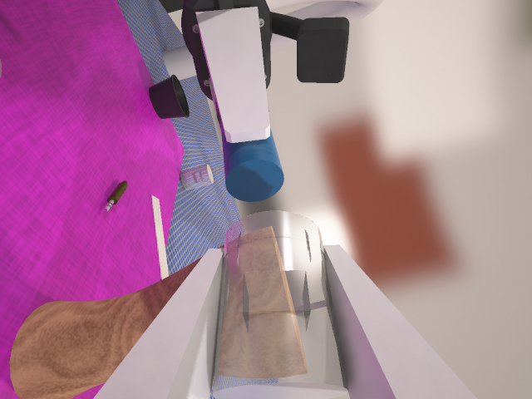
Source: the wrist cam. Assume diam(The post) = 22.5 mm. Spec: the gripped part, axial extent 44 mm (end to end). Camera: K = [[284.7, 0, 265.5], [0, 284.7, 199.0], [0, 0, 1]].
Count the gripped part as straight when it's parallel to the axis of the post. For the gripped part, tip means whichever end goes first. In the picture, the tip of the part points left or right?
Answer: right
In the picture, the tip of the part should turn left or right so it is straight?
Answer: left
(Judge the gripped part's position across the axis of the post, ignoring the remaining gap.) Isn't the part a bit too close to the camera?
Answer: No
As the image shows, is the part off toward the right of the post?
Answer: Yes
